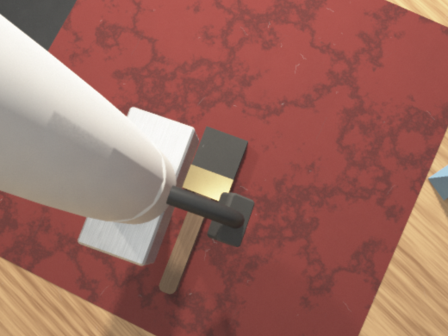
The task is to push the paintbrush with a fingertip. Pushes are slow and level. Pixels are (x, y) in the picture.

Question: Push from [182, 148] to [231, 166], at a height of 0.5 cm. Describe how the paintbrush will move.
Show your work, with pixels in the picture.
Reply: In the picture, it goes mostly right.
The center of mass is at [204, 195].
The push's line passes above the center of mass.
Pushing right, above the center of mass, turns it clockwise.
Answer: It slides, and turns clockwise by about 25° (seen from above).
